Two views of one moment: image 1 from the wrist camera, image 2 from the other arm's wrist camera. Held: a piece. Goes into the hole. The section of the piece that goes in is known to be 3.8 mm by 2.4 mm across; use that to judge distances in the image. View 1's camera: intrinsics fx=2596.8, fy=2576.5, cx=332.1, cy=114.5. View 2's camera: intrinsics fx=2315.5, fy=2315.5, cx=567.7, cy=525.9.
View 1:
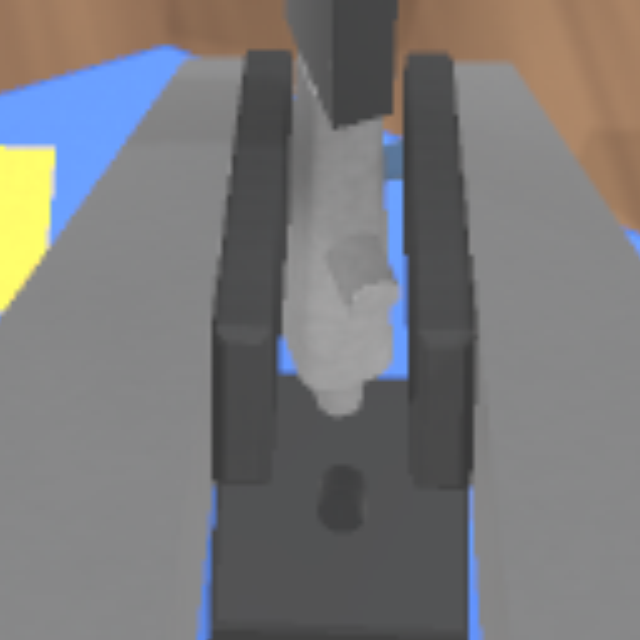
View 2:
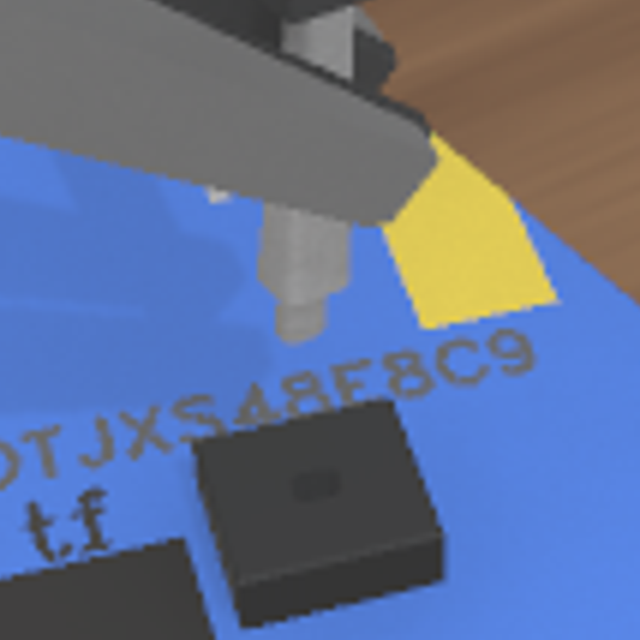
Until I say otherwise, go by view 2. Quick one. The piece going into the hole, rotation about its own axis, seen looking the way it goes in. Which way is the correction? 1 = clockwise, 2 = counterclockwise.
1

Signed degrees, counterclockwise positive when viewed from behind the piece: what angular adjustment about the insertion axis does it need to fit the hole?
-20

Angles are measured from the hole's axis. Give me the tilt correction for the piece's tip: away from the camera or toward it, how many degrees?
Away from the camera, 4°

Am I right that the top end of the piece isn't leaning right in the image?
No

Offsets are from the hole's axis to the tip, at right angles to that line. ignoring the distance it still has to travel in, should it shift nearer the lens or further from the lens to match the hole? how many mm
nearer the lens, 1.2 mm

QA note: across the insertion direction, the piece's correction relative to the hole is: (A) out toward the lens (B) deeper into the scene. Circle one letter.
A

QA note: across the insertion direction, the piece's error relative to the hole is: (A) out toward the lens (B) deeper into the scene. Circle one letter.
B

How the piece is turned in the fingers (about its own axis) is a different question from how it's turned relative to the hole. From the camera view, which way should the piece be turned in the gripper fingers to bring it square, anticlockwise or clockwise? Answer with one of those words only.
clockwise

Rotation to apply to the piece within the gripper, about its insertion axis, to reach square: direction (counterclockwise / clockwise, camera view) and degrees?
clockwise, 20°

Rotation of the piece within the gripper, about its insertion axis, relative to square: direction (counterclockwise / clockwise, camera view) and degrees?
counterclockwise, 20°
